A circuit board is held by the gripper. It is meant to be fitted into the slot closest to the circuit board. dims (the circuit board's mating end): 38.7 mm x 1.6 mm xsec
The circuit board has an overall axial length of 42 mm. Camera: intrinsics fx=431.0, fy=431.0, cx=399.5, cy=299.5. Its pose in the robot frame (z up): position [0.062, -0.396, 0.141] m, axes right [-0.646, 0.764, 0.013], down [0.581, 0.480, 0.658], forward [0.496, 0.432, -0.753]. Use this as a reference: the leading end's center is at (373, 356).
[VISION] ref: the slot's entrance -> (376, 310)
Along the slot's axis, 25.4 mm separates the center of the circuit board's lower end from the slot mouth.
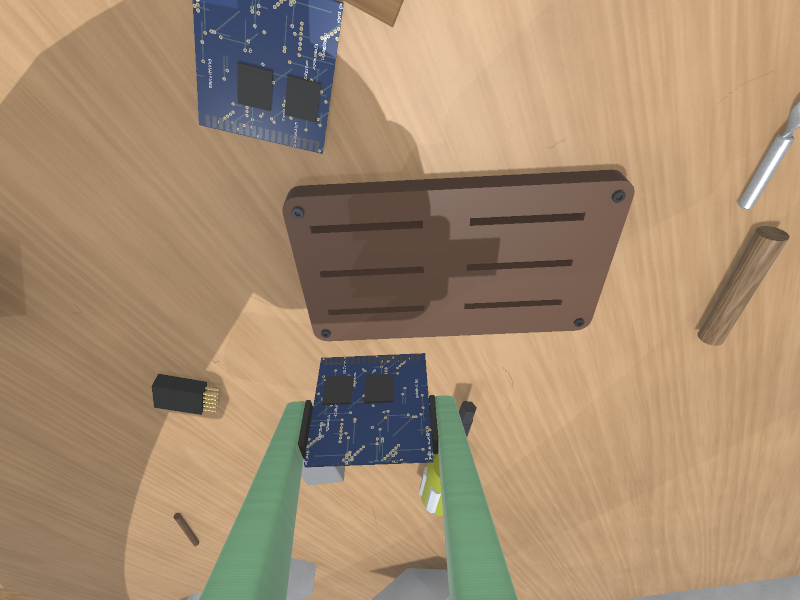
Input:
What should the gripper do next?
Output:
It's lined up and straight, so slide it straight in.
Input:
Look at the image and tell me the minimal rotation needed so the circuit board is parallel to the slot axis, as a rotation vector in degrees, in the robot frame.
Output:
[0, 0, 0]
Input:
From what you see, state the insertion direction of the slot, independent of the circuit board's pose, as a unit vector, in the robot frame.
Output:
[0.00, 0.00, -1.00]
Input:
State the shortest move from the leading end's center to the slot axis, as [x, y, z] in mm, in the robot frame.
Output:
[-0.3, 0.3, 0.0]
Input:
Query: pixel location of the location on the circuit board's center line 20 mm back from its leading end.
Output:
(371, 401)
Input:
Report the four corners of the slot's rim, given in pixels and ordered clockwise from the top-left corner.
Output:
(327, 309), (424, 305), (424, 311), (328, 315)
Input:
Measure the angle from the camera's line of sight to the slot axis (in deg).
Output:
43
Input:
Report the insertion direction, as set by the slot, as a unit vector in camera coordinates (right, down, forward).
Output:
[-0.01, -0.66, 0.75]
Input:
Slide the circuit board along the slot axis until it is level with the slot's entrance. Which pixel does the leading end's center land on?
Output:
(375, 310)
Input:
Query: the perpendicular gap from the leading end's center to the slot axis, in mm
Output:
0.4
